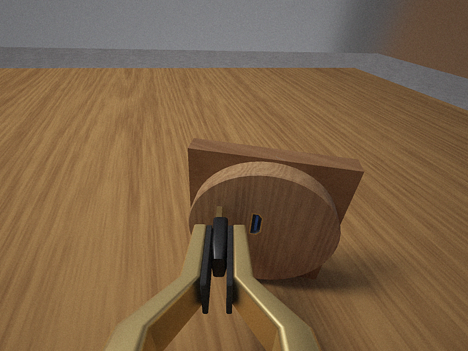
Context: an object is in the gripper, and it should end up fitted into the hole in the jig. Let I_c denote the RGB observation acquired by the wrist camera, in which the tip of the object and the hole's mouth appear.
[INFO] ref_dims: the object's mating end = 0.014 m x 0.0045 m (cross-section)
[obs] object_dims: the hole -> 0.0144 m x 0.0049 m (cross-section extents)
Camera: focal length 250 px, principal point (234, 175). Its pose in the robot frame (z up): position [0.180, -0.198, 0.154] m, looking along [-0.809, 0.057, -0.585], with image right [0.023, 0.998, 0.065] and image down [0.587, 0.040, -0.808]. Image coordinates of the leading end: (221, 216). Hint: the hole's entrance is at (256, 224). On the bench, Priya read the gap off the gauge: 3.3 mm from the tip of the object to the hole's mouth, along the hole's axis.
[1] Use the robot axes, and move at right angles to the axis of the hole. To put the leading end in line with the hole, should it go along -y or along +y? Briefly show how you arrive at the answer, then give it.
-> Move right ≈ 18.5 mm, along [0.17, 0.98, -0.05]
Move farther from the camera ≈ 4.5 mm, along [-0.01, -0.05, -1.00]
y: 18.5 × 0.98 + 4.5 × -0.05 = 17.9 mm
So: +y
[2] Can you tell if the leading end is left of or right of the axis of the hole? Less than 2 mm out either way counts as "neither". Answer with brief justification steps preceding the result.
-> Leading end at (221, 216), hole at (256, 224)
Gap along the axis ≈ 3.3 mm
Pushed straight in, it lands at (222, 212)
Its miss has a component of 35.1 px left
Scale that way ≈ 1.89 px/mm
Offset = 35.1 / 1.89 = 18.6 mm
So: left
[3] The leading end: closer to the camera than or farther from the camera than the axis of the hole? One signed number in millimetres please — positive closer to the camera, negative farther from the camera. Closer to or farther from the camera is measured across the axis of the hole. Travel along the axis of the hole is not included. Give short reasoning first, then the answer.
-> Leading end at (221, 216), hole at (256, 224)
Gap along the axis ≈ 3.3 mm
Pushed straight in, it lands at (222, 212)
Its miss has a component of 6.0 px closer to the camera
Scale that way ≈ 1.34 px/mm
Offset = 6.0 / 1.34 = 4.5 mm
So: 4.5
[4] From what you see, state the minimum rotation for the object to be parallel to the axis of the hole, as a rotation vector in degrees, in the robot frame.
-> [0, 3, -8]
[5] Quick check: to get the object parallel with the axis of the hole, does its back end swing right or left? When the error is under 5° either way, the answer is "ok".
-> left
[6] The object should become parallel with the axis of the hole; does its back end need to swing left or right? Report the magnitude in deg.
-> left, 8°
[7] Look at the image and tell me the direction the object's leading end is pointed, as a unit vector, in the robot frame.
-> [-1.00, 0.02, -0.05]
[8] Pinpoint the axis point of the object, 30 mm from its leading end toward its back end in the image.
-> (218, 265)
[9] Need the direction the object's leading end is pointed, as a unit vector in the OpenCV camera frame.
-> [0.00, -0.55, 0.84]
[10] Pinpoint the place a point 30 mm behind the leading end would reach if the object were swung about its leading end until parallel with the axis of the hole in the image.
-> (208, 266)
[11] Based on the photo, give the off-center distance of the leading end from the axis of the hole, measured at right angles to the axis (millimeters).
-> 19.1 mm
